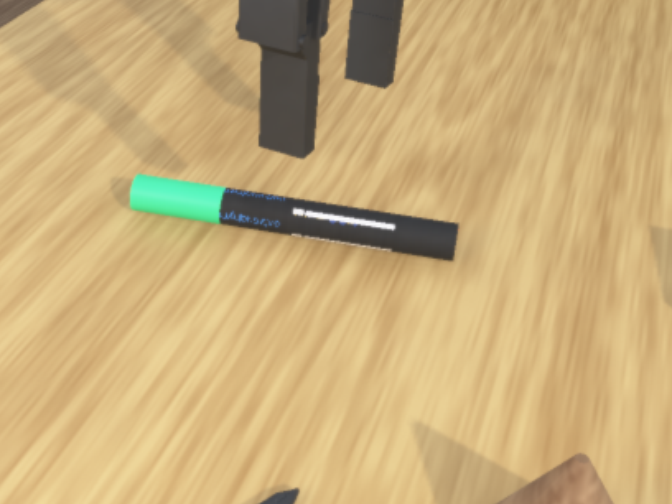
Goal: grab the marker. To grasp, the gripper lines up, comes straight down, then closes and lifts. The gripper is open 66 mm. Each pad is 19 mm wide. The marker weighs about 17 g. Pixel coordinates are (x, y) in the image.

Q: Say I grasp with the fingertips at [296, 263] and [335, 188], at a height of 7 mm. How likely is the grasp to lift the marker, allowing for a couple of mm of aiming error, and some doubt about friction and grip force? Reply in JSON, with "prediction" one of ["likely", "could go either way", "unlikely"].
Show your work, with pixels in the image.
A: Way in: clear.
The fingers overlap it by 9 mm from their tips.
Width at the pads: 16 mm
Once gripped, the pads press on it head-on.
Weight: about 17 g
Center of mass: [290, 216], 12 mm horizontally from the middle of where it's gripped
The pads can hold that.
Answer: {"prediction": "likely"}
